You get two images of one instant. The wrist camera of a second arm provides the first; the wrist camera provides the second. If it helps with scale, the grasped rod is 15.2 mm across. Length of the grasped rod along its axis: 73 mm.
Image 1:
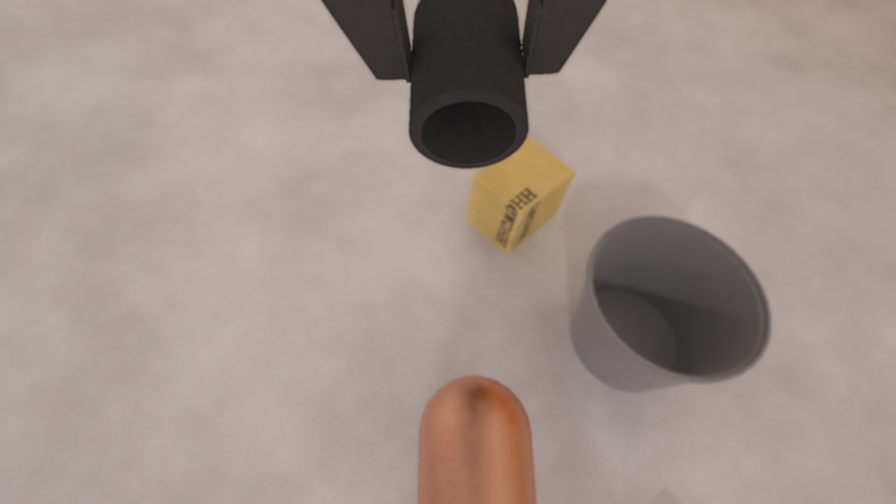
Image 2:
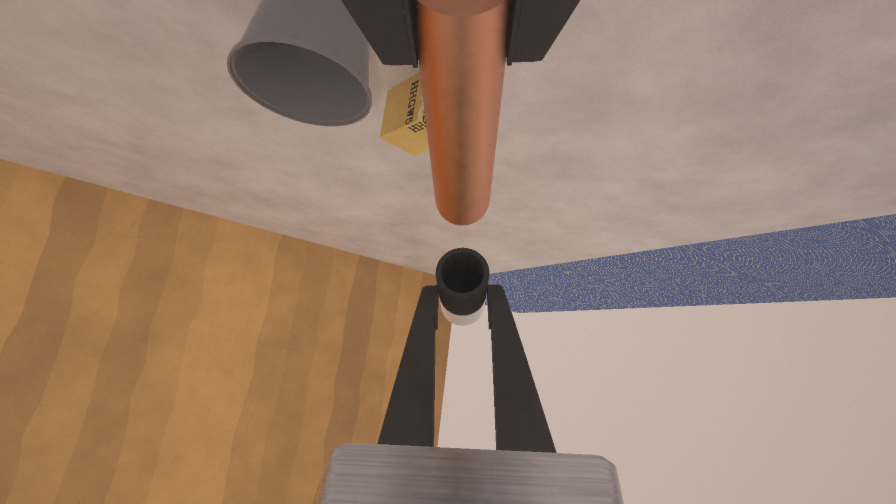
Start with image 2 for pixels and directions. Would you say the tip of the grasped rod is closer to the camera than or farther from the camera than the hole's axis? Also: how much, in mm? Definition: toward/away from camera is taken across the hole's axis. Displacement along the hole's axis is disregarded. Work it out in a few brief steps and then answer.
Image 2: tip at [462, 210], hole at [462, 272]
Image 1: tip at [473, 376], hole at [468, 135]
Let g be the gap along the axis, d the offset away from image 2's camera, and s the offset to the right in image 2
s ≈ 0.1 mm
In image 2 it looks 18.0 mm out along the axis: 0.33 g + 0.94 d = 18.0
In image 1 it looks 33.2 mm out along the axis: 0.78 g + 0.63 d - 0.01 s = 33.2
Solving: g = 37.8 mm, d = 5.9 mm
So: 5.9 mm farther
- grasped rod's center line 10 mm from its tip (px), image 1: [475, 454]
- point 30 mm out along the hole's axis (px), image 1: [473, 310]
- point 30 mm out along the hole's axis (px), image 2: [462, 239]
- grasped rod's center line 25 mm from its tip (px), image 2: [462, 163]
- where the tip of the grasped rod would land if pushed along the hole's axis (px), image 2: [462, 257]
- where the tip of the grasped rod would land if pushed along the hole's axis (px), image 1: [467, 156]
